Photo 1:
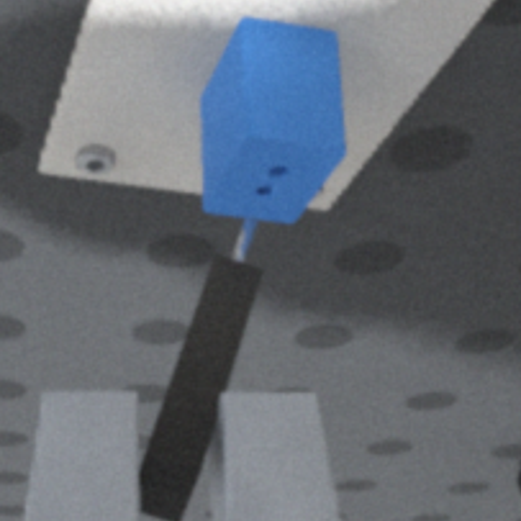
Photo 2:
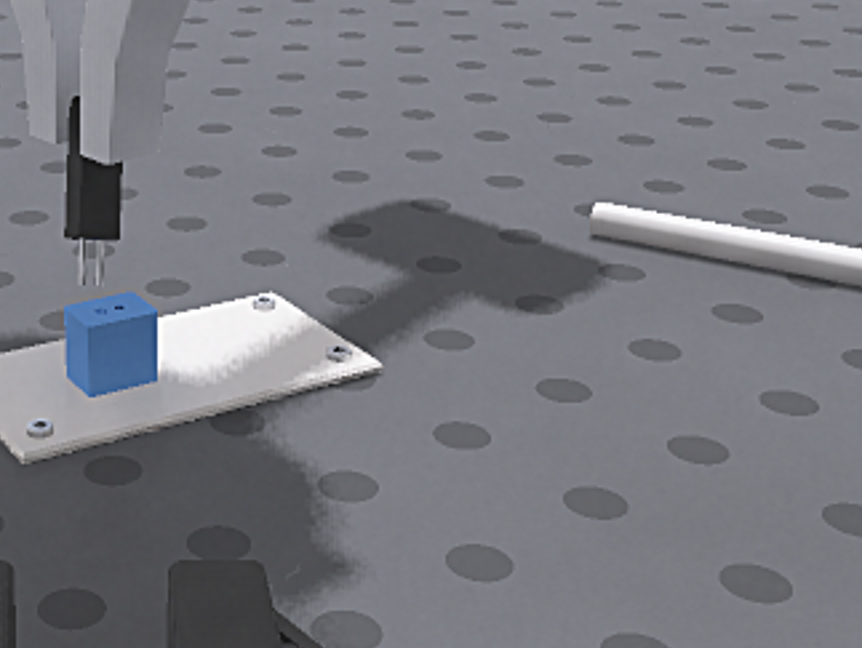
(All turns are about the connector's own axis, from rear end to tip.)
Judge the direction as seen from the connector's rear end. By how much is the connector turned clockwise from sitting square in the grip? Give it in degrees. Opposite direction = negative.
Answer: 8
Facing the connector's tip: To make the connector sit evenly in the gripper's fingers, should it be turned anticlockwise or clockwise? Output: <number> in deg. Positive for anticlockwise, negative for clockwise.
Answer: -8
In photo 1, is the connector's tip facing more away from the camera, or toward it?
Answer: Away
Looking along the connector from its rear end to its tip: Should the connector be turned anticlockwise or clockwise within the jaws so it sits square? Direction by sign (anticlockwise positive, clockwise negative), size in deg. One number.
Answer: 8
